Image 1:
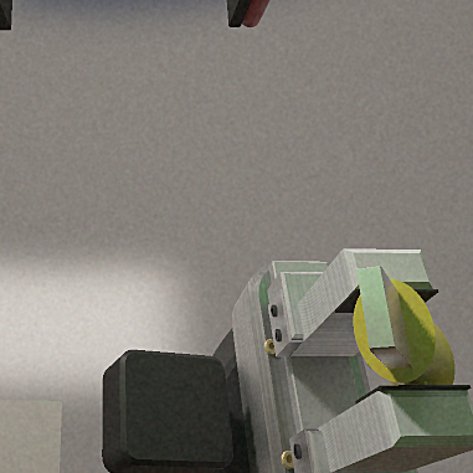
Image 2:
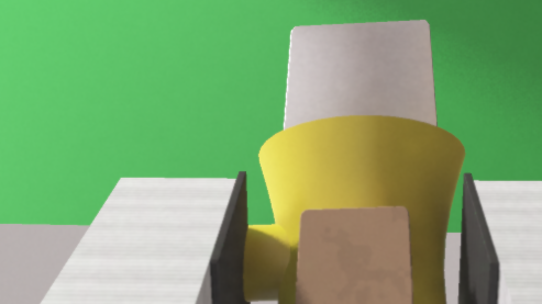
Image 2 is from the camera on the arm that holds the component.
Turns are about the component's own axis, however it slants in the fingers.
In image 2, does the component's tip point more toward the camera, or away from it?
Away
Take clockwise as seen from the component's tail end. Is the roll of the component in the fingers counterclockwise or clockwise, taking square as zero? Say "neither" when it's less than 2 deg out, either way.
Counterclockwise
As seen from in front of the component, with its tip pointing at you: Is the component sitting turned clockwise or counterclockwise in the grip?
Clockwise
